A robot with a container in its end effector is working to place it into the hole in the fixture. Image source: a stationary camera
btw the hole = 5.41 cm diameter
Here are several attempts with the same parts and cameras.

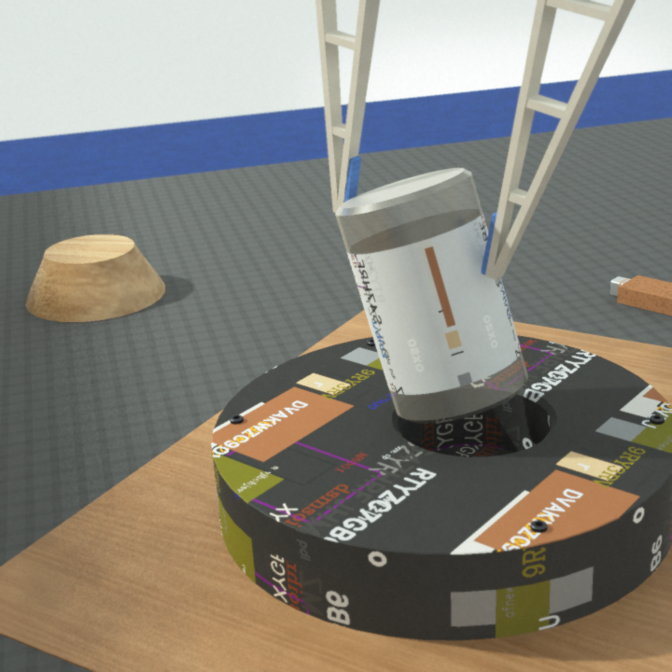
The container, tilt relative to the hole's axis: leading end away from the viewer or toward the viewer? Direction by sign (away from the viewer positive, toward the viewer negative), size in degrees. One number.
-8
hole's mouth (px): [473, 416]

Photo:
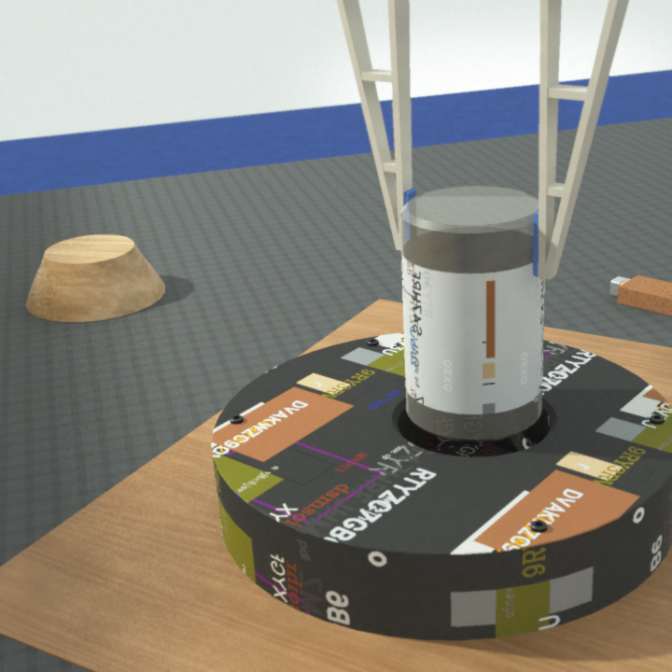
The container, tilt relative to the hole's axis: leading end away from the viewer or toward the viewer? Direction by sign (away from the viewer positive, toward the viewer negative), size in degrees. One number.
0
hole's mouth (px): [473, 416]

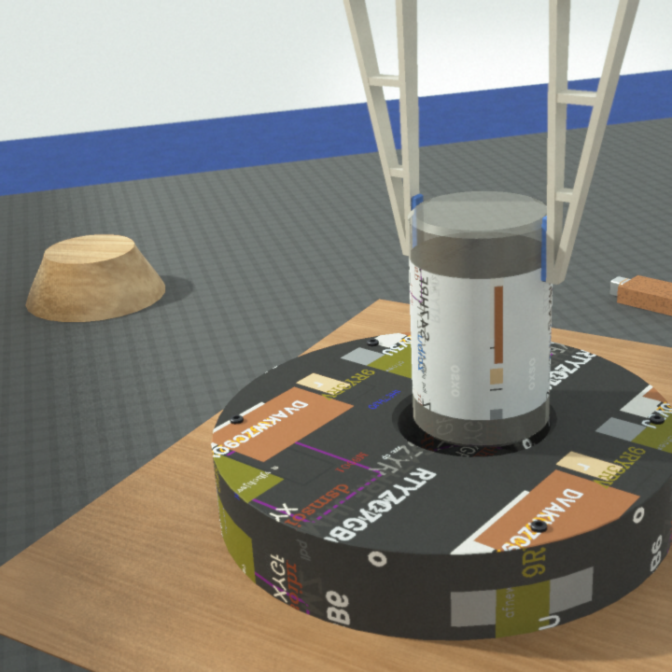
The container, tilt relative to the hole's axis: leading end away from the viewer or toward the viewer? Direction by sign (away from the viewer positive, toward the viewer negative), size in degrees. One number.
0
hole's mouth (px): [473, 416]

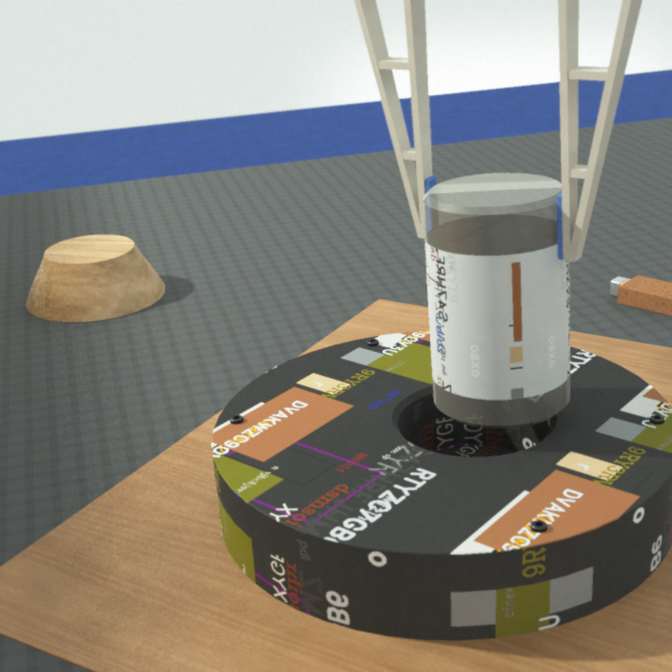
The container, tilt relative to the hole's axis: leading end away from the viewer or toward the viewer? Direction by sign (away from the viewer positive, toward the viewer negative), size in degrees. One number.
-2
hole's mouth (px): [473, 416]

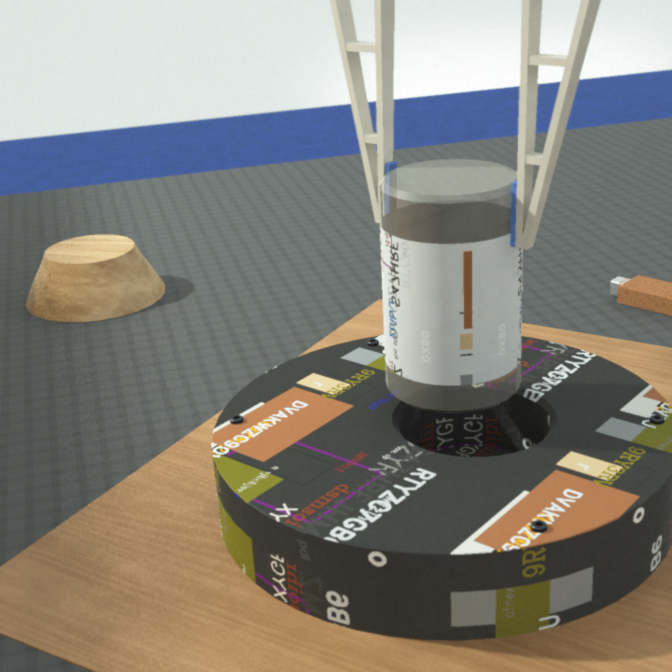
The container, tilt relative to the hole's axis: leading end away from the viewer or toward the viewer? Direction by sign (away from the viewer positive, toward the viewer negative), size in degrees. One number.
0
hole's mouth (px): [473, 416]

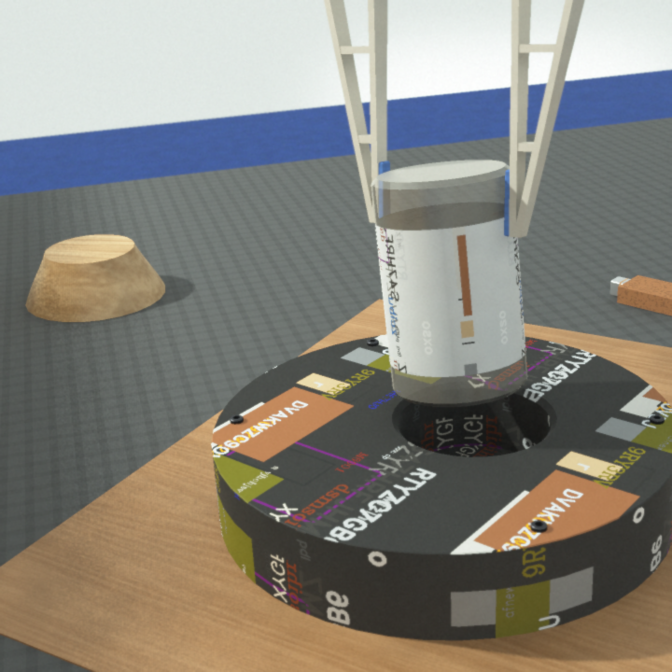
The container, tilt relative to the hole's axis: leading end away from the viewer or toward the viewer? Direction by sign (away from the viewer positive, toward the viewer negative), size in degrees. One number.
-7
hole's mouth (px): [473, 416]

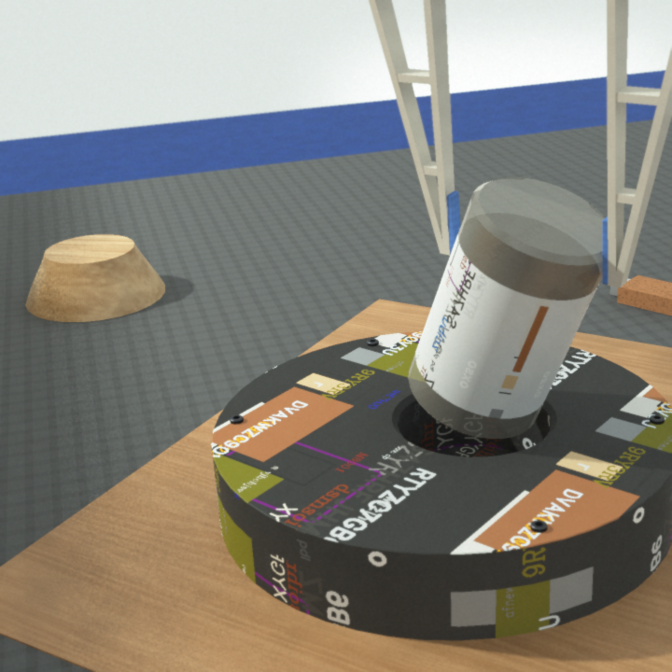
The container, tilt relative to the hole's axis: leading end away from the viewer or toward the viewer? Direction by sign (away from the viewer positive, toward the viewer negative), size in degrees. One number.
13
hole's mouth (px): [473, 416]

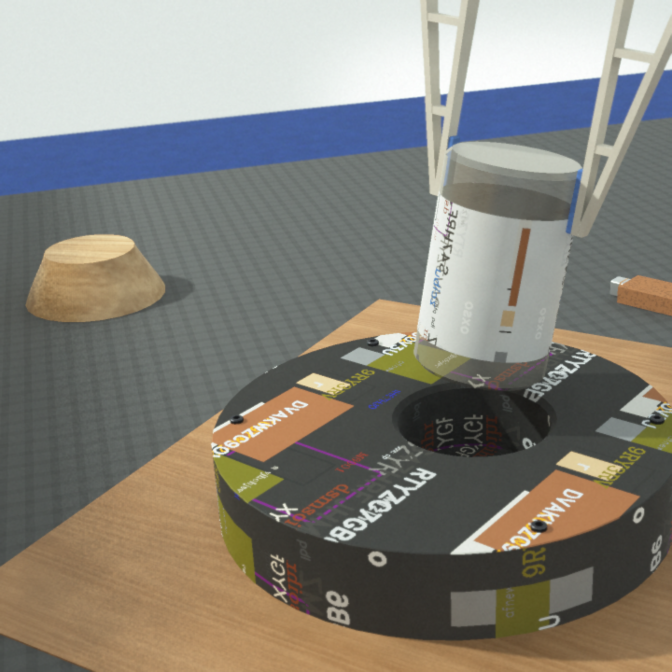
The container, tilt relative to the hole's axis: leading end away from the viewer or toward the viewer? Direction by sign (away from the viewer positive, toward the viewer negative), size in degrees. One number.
-3
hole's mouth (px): [473, 416]
